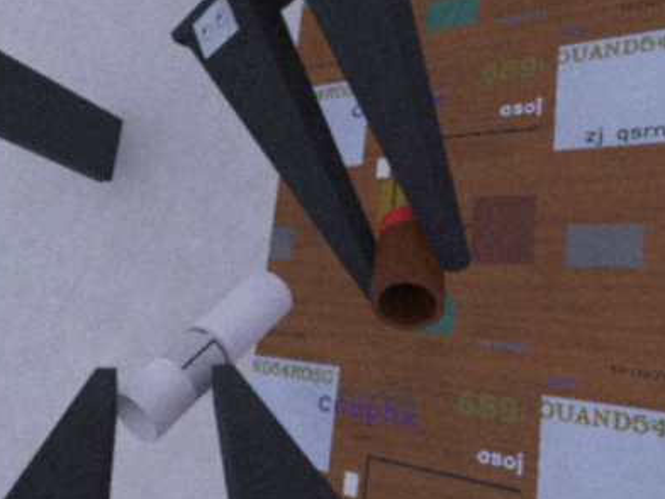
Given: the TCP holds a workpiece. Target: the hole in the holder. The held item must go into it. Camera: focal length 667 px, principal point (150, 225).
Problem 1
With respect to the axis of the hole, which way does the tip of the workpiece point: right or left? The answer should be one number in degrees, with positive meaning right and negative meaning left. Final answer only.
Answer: 24
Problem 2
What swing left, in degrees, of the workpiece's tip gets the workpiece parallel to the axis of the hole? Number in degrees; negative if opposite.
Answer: 24
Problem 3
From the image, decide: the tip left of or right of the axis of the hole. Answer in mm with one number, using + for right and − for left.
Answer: -34.9
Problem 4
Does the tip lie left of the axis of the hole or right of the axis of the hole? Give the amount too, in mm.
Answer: Left, 34.9 mm
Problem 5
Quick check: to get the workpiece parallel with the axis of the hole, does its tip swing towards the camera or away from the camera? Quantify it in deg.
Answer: Away, 1°
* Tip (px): (271, 290)
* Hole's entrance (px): (407, 304)
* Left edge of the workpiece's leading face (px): (253, 281)
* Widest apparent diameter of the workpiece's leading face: 46 px
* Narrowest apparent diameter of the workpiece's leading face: 29 px
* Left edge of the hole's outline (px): (378, 299)
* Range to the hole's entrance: 18.9 cm
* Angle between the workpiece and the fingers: 47°
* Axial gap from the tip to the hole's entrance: 4.2 mm
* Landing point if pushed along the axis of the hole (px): (274, 281)
